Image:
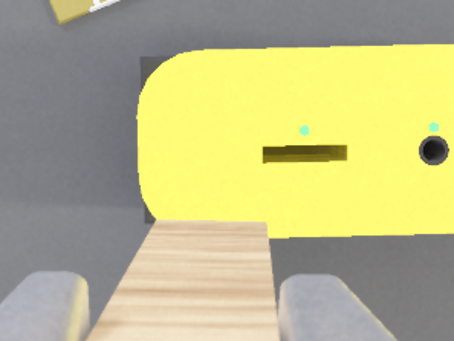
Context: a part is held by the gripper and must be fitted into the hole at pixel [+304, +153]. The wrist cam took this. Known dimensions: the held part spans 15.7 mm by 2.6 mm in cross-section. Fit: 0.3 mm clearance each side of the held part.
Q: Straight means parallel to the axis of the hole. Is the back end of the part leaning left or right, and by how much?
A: Left, 3°
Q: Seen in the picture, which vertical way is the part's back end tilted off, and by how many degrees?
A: Down, 2°
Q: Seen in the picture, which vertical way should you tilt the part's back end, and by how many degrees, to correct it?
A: Up, 2°
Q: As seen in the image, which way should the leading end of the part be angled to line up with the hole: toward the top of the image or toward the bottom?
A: bottom
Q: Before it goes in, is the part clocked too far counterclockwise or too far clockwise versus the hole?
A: clockwise
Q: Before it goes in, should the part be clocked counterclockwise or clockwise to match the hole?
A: counterclockwise
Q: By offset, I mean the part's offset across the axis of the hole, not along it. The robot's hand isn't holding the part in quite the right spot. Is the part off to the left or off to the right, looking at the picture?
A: It's off to the left.
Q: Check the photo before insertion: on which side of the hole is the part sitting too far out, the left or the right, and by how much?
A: The left, 19 mm
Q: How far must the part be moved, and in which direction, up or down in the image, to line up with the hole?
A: 8 mm up
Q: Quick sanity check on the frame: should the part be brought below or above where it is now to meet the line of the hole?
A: Above
